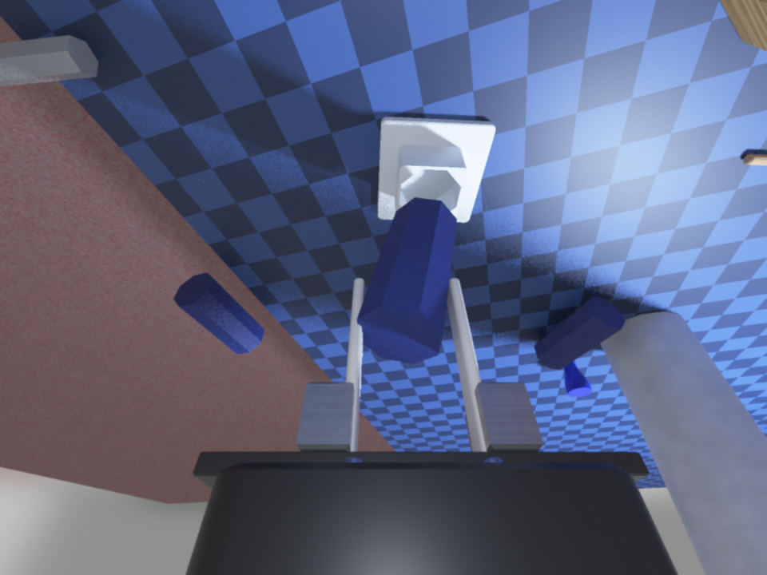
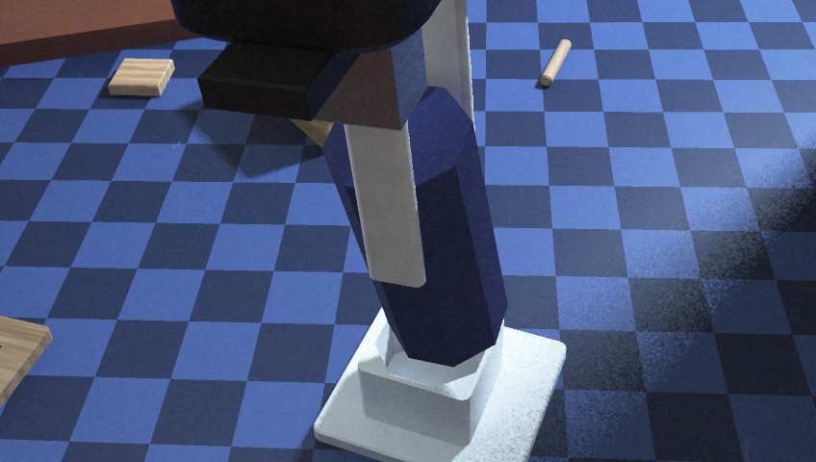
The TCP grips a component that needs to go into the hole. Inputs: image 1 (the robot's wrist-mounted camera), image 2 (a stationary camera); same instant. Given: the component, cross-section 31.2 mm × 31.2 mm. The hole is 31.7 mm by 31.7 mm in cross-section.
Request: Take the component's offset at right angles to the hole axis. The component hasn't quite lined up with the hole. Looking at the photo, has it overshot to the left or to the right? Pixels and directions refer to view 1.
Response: It has overshot to the left.
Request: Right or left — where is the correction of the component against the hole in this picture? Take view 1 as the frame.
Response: Right
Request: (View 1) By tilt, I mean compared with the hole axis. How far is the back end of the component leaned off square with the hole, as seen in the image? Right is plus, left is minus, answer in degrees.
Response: -11°
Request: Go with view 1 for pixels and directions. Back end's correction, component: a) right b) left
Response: a
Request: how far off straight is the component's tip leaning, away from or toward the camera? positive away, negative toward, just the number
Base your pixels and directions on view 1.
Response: +7°
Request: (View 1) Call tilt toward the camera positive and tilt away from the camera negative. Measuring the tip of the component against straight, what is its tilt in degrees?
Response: -7°
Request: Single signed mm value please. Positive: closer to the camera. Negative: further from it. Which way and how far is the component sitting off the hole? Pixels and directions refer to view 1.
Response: -5.3
